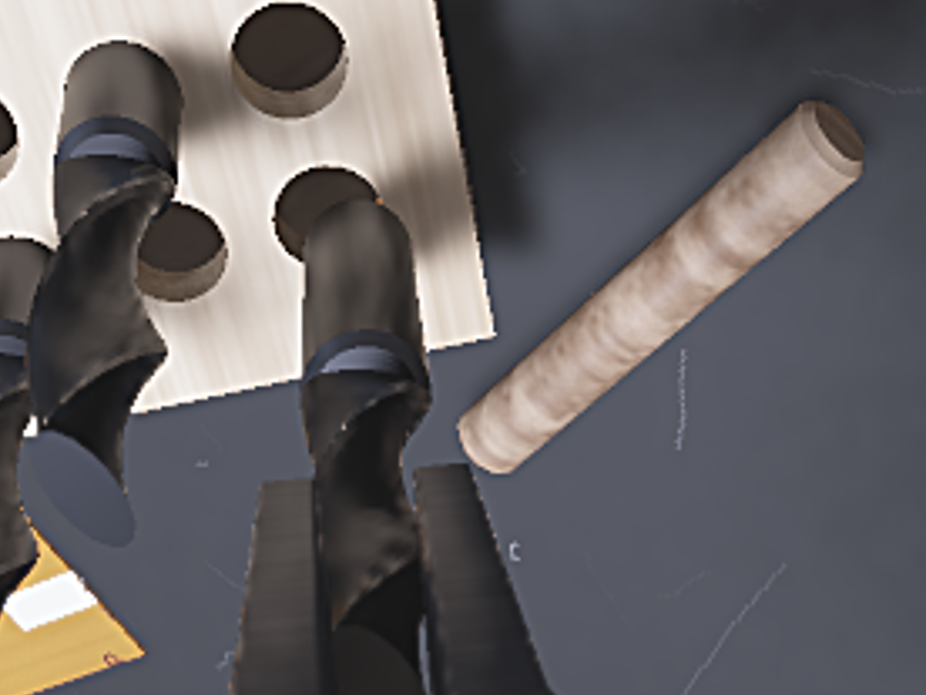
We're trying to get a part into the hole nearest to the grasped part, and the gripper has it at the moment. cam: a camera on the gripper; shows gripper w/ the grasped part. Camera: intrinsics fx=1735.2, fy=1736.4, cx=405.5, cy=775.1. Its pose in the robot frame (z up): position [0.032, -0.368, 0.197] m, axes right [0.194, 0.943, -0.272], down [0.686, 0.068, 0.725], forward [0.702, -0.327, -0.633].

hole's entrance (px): (327,218)
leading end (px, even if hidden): (357,250)
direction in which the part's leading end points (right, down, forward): [-0.04, -0.57, 0.82]
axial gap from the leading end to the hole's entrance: 2 mm
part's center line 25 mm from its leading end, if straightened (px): (370,368)
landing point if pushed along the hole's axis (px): (356,241)
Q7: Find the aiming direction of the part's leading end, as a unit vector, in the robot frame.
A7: [0.18, -0.35, -0.92]
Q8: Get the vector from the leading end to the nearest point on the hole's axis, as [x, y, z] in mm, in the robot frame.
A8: [-3.6, -2.4, 0.9]
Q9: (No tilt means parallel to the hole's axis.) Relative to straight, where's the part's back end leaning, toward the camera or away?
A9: It's leaning toward the camera.
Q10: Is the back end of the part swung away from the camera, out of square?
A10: No
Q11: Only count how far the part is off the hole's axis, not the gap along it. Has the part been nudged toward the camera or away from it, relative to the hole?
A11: Away from it
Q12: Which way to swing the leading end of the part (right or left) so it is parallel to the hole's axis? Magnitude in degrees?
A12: 1.0 deg left
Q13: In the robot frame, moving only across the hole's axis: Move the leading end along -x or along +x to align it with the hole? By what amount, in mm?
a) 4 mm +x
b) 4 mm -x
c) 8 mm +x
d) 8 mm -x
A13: b
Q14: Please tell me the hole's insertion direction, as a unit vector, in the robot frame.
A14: [0.00, -0.35, -0.94]
